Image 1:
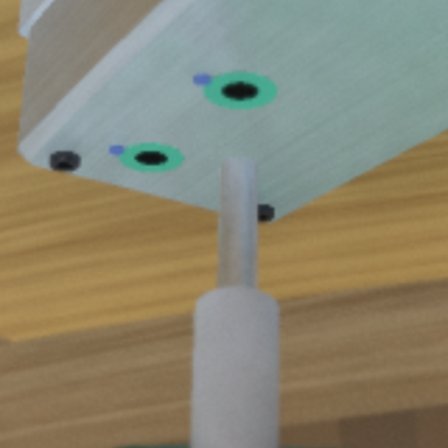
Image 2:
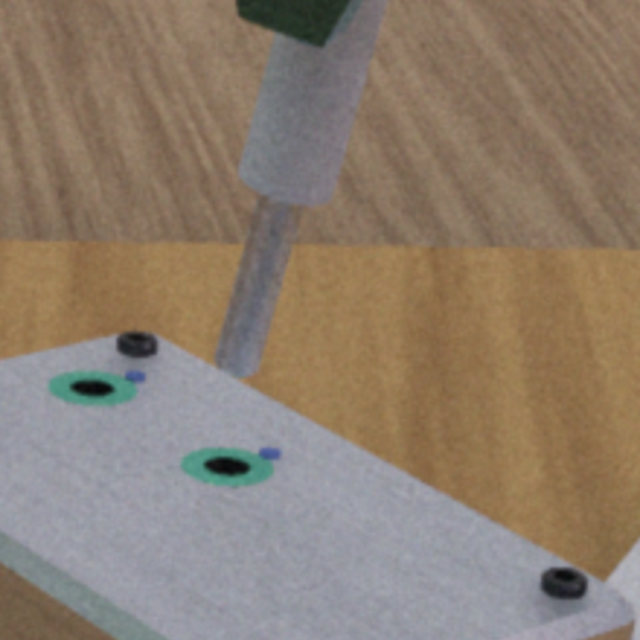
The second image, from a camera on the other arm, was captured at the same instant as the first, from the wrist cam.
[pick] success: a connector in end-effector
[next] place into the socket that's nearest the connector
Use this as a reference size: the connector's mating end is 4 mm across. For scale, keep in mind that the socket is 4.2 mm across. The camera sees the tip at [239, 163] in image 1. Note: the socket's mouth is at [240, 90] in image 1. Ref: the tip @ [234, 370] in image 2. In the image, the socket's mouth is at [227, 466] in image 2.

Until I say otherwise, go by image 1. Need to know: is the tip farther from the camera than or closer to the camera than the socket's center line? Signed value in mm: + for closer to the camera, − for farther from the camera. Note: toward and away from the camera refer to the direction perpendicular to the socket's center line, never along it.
0.0
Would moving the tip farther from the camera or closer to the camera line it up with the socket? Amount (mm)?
0.0 mm
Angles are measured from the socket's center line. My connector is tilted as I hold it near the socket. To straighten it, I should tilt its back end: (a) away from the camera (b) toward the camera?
a
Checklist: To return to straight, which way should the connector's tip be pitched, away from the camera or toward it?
The tip should be pitched 11° toward the camera.
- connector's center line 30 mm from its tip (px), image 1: [235, 418]
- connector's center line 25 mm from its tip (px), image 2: [306, 108]
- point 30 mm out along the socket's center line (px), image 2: [250, 143]
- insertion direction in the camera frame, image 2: [-0.12, 0.88, 0.46]
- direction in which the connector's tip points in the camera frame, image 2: [-0.30, 0.83, 0.47]
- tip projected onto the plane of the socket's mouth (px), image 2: [227, 466]
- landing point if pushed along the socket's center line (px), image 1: [239, 90]
